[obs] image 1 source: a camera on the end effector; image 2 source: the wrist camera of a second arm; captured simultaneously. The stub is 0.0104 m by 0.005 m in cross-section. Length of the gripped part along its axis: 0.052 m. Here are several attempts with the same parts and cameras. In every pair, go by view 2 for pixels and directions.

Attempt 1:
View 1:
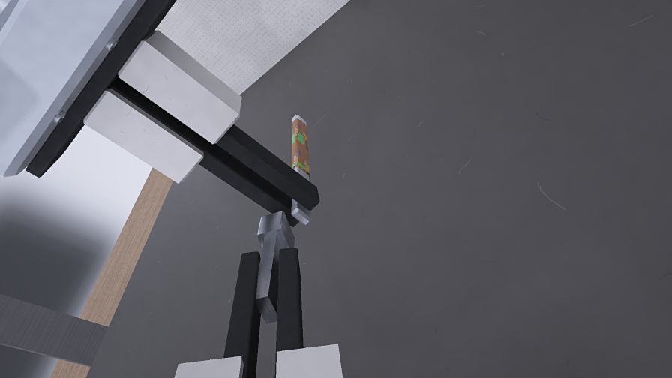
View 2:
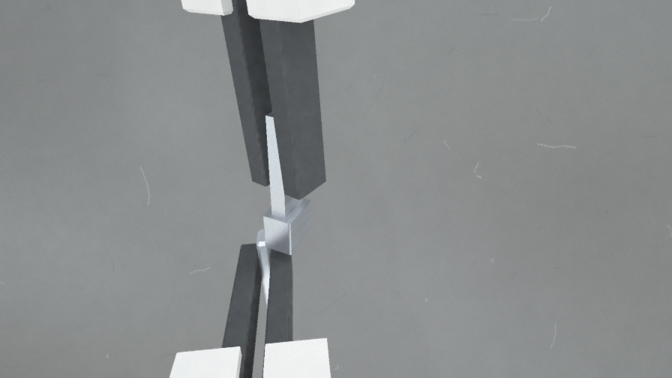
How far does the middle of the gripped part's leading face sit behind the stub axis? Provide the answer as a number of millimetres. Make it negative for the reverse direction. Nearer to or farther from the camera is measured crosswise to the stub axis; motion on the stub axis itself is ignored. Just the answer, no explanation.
-6.5

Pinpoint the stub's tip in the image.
(263, 235)

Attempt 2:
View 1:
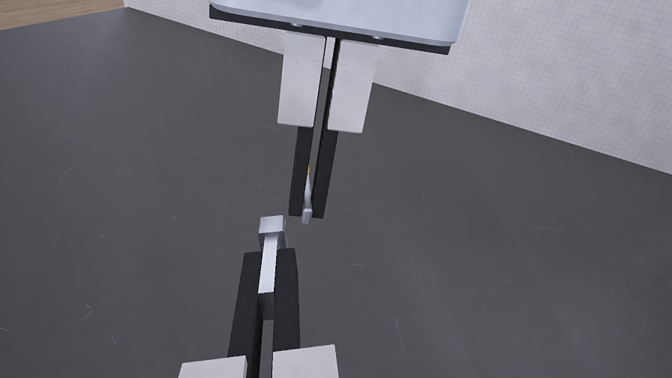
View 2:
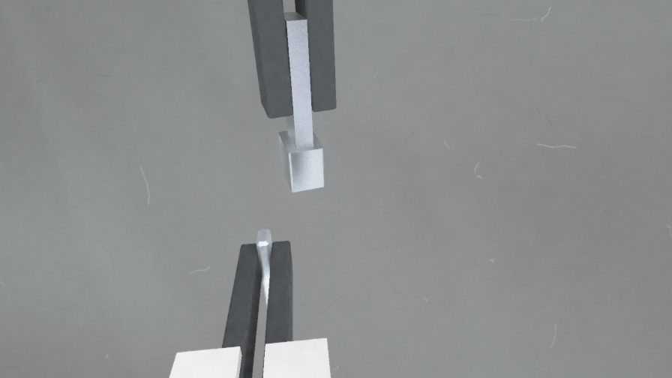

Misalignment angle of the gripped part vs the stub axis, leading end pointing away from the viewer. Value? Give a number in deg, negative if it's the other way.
0

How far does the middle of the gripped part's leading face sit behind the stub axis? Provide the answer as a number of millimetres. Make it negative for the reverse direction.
-9.7

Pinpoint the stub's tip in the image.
(263, 235)

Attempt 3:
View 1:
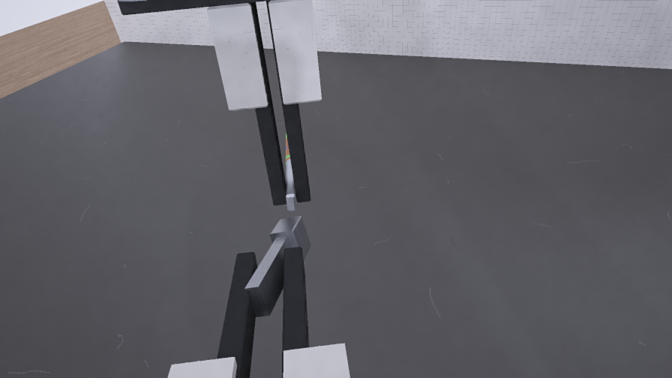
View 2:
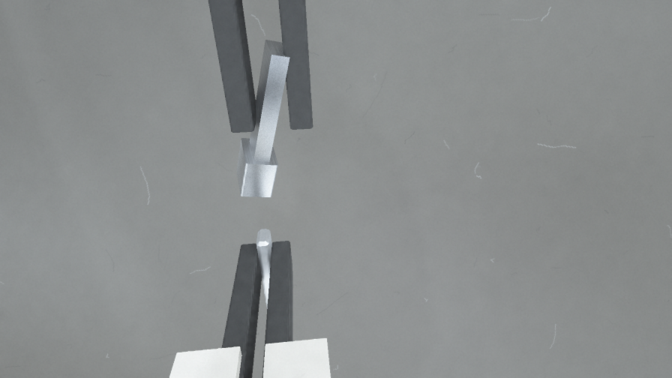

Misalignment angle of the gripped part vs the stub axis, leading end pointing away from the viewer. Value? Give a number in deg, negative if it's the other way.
7

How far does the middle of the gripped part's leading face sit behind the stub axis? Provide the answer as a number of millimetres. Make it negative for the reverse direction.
4.3

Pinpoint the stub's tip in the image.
(263, 235)
